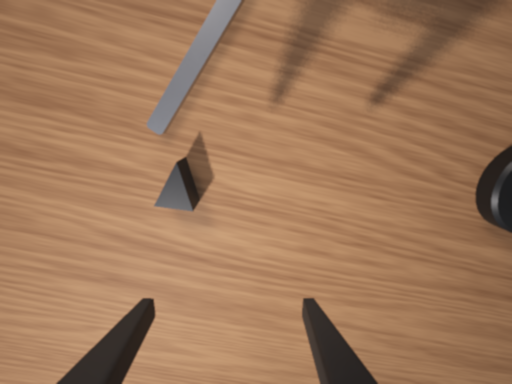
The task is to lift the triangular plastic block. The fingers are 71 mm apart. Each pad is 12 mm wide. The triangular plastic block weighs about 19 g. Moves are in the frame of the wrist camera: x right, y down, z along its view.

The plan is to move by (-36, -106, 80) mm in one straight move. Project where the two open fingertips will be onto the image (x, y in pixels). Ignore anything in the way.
(151, 128) and (239, 129)

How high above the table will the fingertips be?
23 mm

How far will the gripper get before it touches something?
All the way

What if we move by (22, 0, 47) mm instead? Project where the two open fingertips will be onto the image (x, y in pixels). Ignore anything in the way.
(216, 273) and (321, 273)

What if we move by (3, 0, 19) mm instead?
(174, 291) and (301, 290)
